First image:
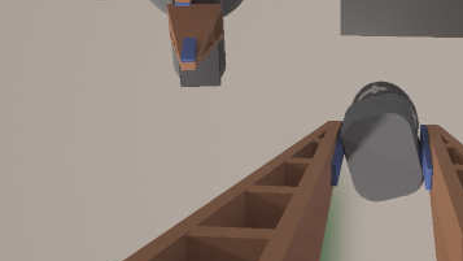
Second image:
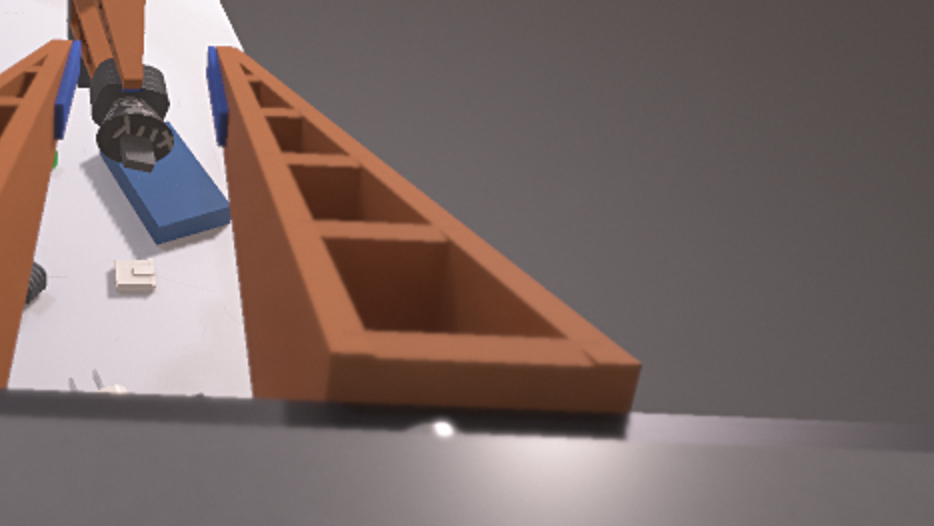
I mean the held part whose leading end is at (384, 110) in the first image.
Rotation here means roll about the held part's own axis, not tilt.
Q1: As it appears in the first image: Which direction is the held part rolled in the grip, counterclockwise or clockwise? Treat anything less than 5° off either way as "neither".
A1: counterclockwise
